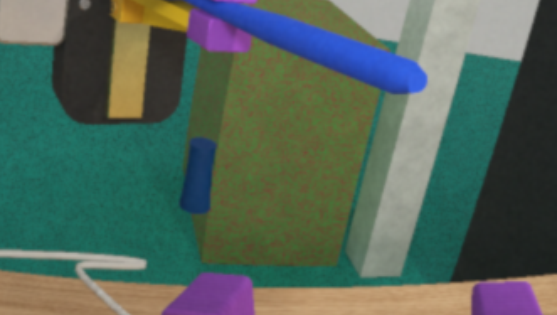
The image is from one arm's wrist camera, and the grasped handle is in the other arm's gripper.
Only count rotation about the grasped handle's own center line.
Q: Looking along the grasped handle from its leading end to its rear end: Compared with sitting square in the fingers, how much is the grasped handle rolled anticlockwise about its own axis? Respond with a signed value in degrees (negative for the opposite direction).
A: 6
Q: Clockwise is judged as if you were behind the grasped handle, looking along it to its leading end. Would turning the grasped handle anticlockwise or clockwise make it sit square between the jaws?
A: Anticlockwise
